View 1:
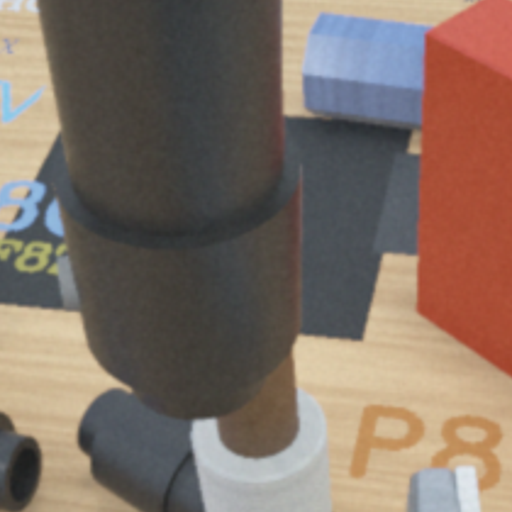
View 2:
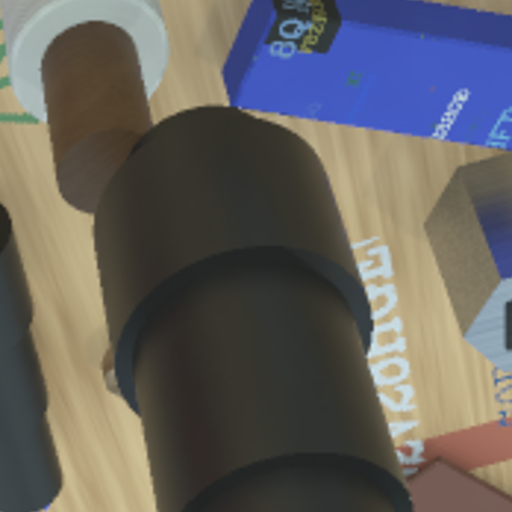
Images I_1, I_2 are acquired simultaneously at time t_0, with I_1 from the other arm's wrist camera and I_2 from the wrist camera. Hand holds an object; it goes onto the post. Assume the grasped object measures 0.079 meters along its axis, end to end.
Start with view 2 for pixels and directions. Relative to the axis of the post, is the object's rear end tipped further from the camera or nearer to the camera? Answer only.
nearer
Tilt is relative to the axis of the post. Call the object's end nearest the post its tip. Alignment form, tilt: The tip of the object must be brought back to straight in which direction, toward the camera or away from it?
The tip must be brought back 3° toward the camera.
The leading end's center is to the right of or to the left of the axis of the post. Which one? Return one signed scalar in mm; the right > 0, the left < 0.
+9
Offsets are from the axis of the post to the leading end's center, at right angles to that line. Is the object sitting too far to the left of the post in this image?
No
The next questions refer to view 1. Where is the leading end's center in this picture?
(197, 367)
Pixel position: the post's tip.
(245, 321)
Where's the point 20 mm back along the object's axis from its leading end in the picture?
(184, 236)
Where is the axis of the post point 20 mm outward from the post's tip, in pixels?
(227, 187)
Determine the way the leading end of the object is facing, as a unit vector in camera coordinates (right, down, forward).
[0.01, 0.59, 0.81]
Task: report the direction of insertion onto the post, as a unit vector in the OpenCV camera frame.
[0.06, 0.60, 0.80]
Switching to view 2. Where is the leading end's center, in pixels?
(199, 174)
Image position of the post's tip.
(108, 173)
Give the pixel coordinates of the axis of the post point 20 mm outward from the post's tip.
(131, 299)
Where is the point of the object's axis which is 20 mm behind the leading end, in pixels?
(227, 292)
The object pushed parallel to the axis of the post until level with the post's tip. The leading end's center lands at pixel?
(198, 170)
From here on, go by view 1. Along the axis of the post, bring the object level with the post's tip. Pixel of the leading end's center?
(198, 371)
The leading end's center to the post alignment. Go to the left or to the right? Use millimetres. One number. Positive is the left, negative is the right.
-6
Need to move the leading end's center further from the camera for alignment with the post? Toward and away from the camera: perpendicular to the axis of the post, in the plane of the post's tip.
yes
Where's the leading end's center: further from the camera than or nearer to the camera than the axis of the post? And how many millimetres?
nearer, 7 mm
